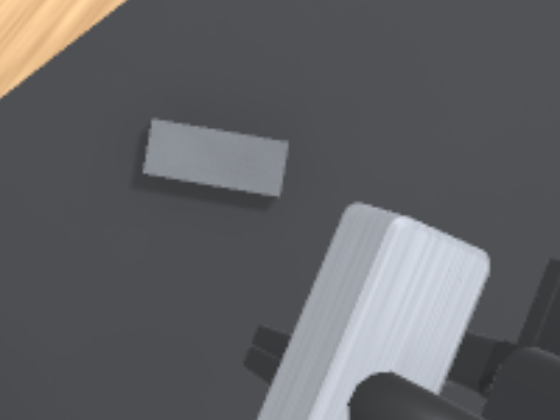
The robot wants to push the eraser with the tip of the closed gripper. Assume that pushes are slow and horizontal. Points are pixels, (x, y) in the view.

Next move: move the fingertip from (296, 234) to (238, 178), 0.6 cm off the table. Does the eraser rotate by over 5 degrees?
Yes
